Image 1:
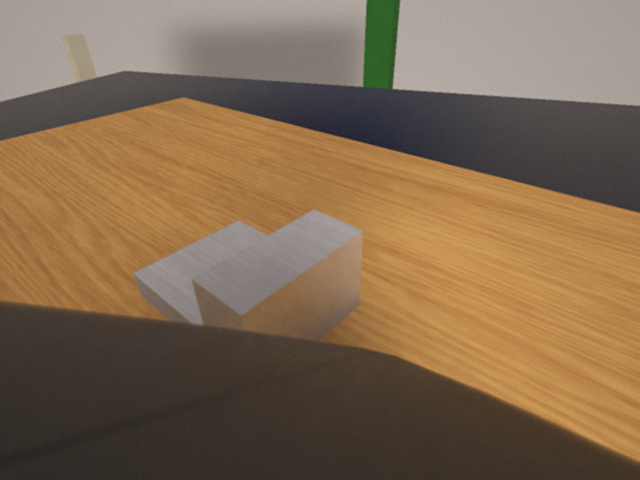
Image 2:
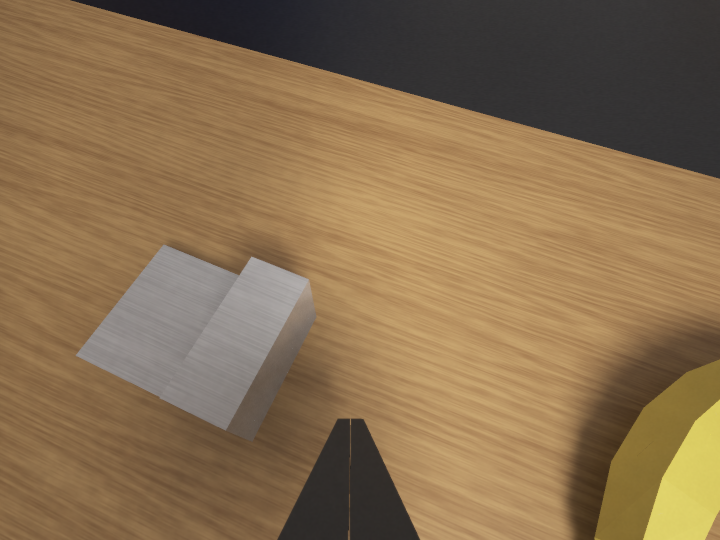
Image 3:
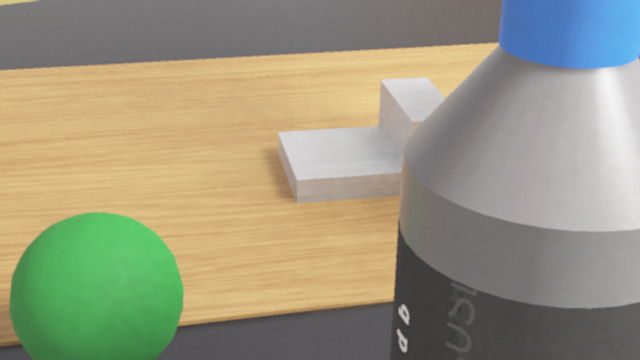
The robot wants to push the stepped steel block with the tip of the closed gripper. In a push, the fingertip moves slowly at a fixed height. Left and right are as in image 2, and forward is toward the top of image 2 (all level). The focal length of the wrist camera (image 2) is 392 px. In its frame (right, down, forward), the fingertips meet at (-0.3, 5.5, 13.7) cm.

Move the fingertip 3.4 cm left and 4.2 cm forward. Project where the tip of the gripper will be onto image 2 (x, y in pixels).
(266, 314)

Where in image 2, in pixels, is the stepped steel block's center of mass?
(220, 338)

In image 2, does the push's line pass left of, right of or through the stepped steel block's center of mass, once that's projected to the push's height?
Right of it

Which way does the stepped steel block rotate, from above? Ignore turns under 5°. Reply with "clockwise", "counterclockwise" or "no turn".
counterclockwise
